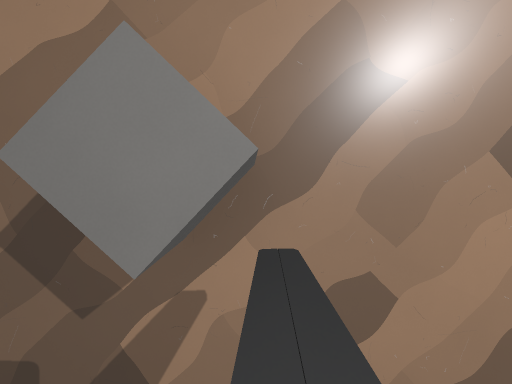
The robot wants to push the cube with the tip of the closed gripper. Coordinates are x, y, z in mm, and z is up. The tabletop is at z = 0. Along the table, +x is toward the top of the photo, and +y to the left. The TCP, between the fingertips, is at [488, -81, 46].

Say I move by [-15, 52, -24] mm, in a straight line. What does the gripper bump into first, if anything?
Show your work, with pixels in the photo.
Path of the gripper's tip: [277, 252] to [155, 273]
Height above the table: 46 mm to 23 mm
Nothing is in the way.
Answer: Nothing

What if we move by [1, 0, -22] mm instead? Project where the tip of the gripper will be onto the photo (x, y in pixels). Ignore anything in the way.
[271, 237]

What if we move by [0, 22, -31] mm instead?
[224, 235]
